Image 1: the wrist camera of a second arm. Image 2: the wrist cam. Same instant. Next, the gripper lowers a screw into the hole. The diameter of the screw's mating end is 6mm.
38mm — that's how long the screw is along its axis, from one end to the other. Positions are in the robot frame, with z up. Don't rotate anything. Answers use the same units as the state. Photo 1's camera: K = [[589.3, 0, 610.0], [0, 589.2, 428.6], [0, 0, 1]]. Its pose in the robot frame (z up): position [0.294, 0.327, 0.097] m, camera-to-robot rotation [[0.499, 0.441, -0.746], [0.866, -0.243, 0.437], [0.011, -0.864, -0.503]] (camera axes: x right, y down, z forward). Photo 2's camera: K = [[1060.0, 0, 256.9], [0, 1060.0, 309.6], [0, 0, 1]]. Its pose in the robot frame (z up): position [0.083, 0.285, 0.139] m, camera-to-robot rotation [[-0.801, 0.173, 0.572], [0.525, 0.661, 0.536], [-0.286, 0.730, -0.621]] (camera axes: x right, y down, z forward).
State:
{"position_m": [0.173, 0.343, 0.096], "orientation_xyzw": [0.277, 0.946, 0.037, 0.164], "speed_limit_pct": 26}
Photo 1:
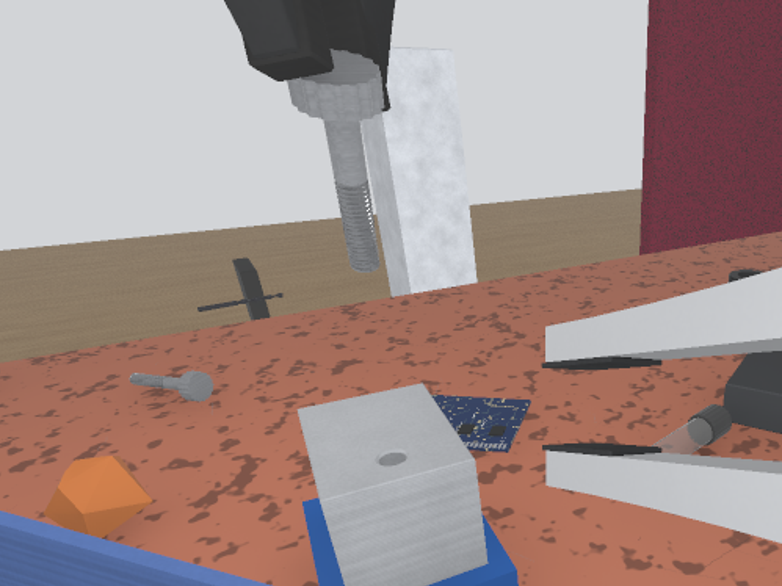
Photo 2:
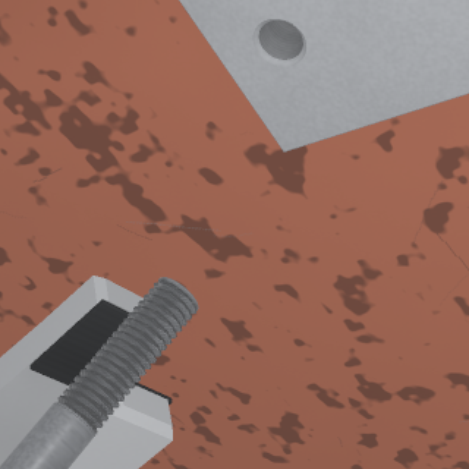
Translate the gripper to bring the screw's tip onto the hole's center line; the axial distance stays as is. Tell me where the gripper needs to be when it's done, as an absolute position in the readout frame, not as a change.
[0.173, 0.341, 0.096]

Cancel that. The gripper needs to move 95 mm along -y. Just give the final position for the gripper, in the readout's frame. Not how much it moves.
[0.173, 0.248, 0.096]
